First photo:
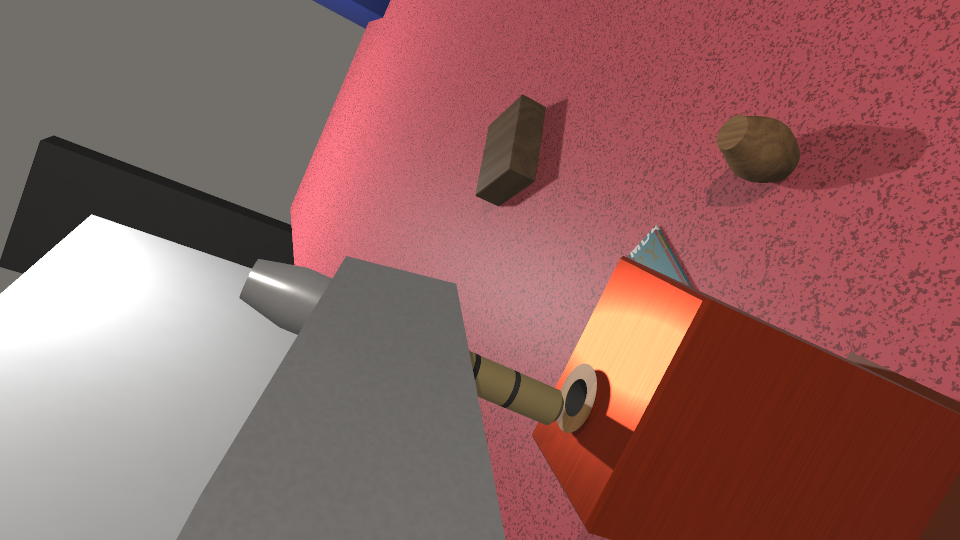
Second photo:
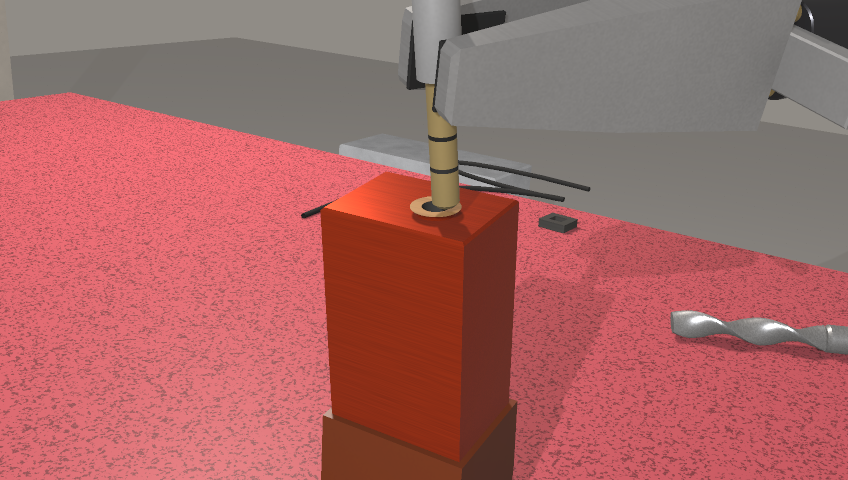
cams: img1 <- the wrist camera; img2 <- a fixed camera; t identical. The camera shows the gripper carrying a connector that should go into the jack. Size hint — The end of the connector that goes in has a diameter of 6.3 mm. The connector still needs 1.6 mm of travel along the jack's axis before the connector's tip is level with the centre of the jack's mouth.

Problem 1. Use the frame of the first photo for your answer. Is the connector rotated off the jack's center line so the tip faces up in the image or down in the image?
down
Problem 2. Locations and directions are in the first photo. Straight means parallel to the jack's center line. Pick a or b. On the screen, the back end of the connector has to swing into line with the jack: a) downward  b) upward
a
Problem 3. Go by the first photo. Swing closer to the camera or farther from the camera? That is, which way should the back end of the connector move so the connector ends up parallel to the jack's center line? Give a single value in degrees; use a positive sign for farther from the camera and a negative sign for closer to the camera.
-2
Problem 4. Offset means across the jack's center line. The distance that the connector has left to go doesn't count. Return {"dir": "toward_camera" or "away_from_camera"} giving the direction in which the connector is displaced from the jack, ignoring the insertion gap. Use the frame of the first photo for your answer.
{"dir": "away_from_camera"}
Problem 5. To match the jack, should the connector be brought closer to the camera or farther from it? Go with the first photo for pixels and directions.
Closer
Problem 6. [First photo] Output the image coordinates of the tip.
(556, 409)
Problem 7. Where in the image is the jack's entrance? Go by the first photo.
(575, 397)
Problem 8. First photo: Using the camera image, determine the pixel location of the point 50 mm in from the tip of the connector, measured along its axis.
(276, 290)
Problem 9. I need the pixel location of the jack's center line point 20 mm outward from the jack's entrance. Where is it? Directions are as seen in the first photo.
(470, 358)
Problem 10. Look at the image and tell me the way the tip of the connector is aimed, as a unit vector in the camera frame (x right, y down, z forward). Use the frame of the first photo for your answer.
[0.88, 0.42, 0.24]
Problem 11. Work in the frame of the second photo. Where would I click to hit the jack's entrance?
(435, 206)
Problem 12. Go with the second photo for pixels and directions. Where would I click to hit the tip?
(446, 205)
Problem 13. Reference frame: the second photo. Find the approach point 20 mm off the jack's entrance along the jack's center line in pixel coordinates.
(436, 123)
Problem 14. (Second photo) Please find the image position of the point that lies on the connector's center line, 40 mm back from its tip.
(437, 30)
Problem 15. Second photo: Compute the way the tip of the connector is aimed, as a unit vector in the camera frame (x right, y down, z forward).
[0.06, 0.89, 0.45]
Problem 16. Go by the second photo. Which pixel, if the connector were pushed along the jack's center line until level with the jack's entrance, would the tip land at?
(445, 211)
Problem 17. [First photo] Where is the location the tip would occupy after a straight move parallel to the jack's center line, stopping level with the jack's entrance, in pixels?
(564, 411)
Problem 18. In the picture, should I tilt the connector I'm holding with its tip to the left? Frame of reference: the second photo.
Yes
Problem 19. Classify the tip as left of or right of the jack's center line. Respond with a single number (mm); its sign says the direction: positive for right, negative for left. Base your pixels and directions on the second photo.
2.4
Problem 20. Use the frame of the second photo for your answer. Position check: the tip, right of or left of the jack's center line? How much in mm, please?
right, 2.4 mm
